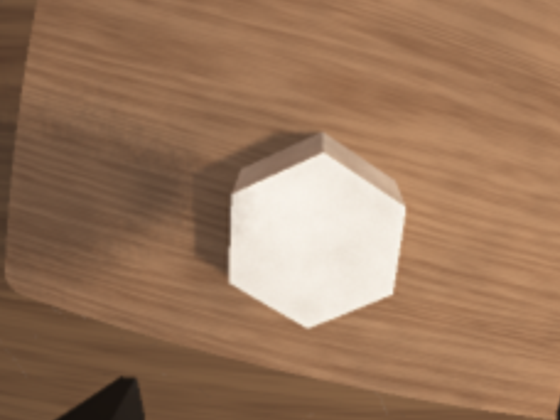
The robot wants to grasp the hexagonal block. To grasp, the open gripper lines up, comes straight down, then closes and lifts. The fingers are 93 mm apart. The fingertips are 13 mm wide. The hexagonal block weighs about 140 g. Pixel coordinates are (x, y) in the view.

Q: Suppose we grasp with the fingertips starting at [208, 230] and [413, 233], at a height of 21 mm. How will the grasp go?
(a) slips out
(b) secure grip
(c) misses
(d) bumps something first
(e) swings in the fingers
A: b
